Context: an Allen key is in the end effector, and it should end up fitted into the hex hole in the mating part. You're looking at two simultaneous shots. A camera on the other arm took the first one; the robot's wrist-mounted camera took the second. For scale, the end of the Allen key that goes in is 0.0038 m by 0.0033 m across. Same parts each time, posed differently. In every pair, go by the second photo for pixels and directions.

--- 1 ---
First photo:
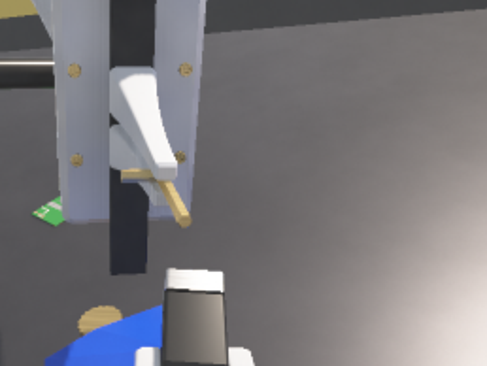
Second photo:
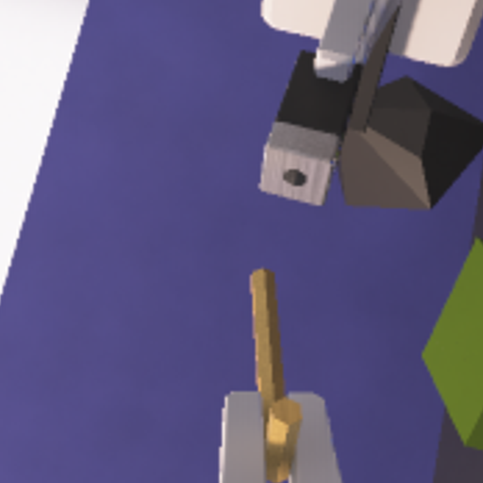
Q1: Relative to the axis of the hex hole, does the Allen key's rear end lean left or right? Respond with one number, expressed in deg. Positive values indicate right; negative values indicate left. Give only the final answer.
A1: 16
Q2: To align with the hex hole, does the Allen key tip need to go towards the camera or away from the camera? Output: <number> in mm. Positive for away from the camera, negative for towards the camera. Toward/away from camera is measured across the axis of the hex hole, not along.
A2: 1.5
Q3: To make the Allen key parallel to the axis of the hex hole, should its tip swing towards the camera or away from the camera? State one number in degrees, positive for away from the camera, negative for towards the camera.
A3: -13
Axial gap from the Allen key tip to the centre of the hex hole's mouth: 21.1 mm

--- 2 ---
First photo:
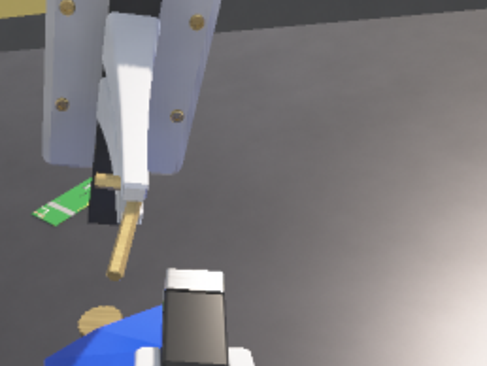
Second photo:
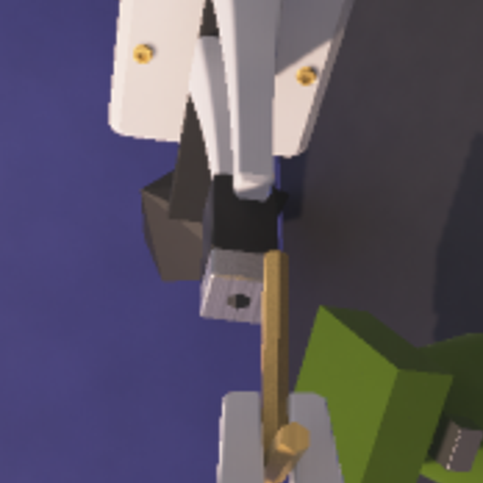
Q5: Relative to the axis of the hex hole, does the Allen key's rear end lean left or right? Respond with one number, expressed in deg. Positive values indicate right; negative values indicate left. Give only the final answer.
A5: -2
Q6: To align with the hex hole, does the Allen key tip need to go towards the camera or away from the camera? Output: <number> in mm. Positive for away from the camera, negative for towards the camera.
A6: 16.0
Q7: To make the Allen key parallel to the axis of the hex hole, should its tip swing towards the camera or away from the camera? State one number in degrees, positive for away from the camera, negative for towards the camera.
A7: 6
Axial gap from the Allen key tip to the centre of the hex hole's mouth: 3.9 mm

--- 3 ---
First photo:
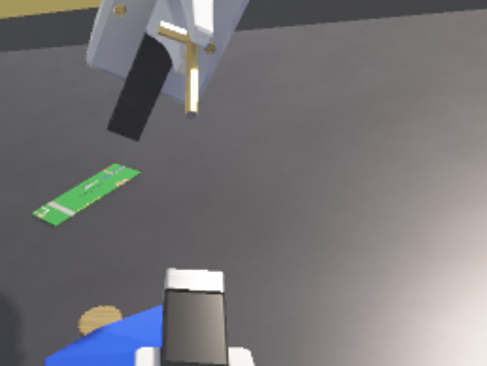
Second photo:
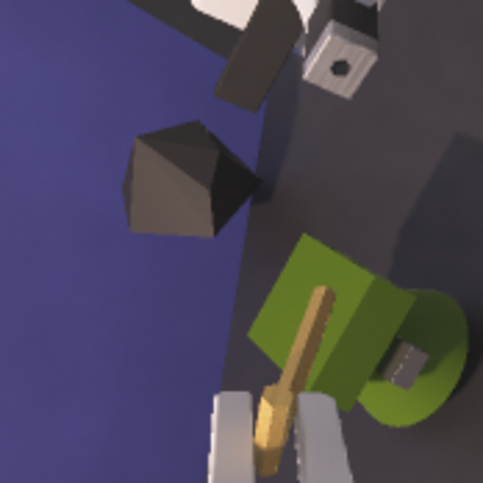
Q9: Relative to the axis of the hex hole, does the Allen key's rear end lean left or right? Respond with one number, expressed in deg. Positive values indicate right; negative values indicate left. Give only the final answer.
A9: -12
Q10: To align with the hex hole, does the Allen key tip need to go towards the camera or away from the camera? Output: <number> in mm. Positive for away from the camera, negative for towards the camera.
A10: 1.2
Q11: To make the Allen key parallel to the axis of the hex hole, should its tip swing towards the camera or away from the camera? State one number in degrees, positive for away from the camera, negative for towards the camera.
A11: -7
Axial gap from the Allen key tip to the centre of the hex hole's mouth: 64.3 mm
